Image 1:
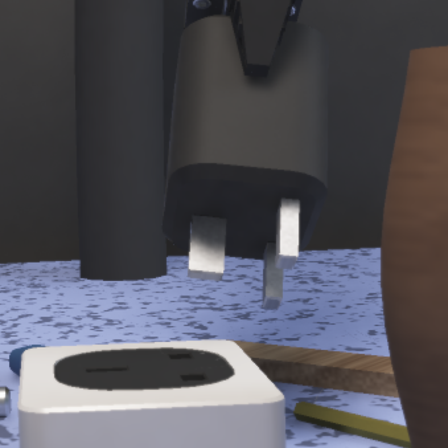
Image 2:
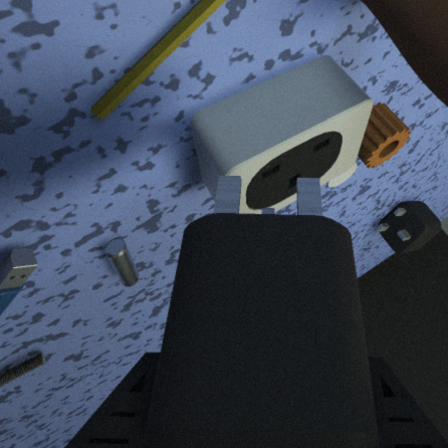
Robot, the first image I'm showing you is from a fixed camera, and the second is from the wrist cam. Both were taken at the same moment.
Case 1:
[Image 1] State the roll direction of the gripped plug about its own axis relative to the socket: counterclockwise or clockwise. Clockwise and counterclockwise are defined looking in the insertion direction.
clockwise
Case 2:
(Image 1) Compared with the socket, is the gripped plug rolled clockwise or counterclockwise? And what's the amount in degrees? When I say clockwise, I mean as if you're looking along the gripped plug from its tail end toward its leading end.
clockwise, 3.0°
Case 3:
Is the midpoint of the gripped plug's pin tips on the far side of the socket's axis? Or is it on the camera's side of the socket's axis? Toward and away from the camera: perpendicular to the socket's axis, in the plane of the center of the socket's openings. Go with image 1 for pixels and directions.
far side
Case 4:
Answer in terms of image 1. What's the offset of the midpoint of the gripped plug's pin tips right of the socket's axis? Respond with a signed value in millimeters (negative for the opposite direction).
21.8
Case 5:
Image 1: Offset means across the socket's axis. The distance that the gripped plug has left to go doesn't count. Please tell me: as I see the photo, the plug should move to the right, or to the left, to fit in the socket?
To the left
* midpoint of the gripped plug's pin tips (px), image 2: (268, 200)
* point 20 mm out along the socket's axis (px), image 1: (138, 273)
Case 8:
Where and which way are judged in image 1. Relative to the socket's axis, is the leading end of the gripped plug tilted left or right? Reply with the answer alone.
left
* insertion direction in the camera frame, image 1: [0.04, 1.00, 0.03]
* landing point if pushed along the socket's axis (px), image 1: (239, 344)
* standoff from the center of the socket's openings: 14.8 mm
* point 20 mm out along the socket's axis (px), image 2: (326, 215)
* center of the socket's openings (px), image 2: (295, 172)
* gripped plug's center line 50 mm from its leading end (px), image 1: (246, 100)
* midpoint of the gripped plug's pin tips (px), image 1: (237, 280)
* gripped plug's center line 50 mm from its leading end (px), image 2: (263, 398)
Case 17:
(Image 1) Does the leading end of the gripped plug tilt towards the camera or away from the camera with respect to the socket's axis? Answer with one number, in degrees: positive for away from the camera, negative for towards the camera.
-33.1
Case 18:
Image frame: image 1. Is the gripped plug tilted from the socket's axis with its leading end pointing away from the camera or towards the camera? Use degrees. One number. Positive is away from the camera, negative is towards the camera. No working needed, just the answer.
-33.1
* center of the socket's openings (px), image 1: (141, 367)
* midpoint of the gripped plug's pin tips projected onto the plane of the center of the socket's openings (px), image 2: (244, 163)
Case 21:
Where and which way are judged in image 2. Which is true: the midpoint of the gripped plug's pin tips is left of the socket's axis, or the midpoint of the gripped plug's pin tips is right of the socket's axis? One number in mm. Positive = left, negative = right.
12.7
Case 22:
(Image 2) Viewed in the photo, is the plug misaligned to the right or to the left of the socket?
Left
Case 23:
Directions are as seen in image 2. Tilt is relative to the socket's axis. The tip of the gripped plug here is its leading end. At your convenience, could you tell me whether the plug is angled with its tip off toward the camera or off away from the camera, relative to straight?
Away
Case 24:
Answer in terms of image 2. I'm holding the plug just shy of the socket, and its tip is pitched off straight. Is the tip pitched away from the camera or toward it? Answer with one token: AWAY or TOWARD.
AWAY
